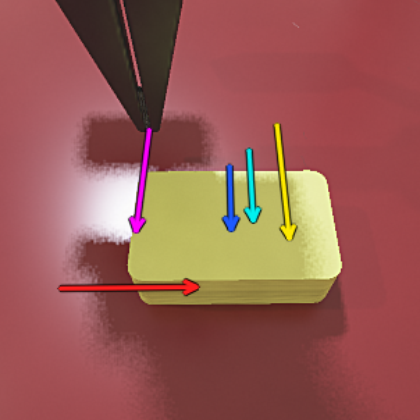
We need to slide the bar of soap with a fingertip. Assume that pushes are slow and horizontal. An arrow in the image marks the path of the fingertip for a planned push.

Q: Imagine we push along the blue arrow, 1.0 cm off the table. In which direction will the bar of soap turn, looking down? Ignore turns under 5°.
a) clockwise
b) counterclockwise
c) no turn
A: c
